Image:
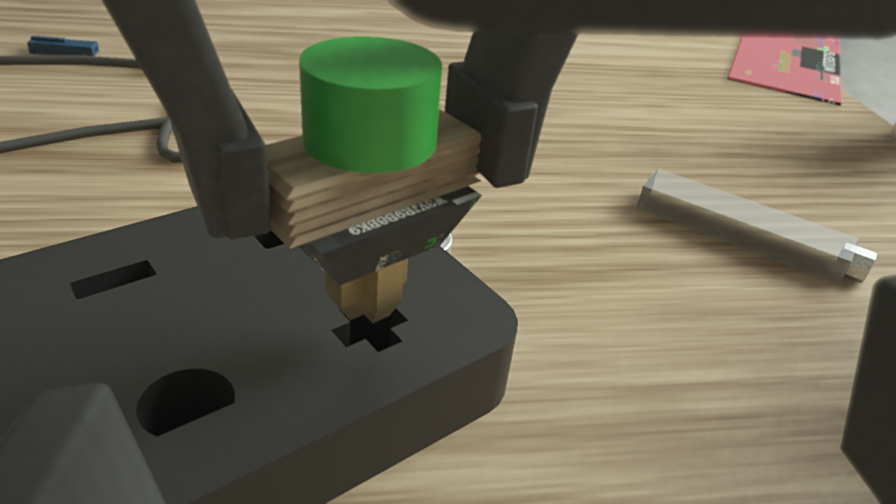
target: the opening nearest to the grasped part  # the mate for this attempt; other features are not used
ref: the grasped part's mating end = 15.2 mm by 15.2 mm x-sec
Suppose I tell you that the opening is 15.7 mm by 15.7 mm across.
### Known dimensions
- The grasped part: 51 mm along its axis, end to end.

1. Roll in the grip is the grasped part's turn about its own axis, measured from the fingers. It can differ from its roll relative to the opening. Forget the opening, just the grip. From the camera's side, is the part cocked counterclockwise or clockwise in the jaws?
counterclockwise
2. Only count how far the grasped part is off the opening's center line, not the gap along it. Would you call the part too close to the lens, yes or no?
Yes
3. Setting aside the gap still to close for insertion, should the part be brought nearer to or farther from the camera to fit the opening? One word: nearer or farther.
farther
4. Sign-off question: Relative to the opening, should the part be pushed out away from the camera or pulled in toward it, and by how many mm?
Out away from the camera, 4.2 mm
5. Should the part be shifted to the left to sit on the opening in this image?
No
